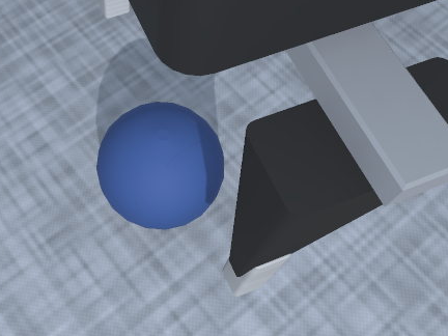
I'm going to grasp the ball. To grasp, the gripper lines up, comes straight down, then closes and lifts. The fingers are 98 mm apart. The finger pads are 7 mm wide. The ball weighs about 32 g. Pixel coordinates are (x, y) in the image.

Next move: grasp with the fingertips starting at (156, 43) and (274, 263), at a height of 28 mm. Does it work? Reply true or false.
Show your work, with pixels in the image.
Way in: clear.
The fingers overlap it by 12 mm from their tips.
They meet a corner or a slope.
That's too steep for friction to hold.
Answer: false
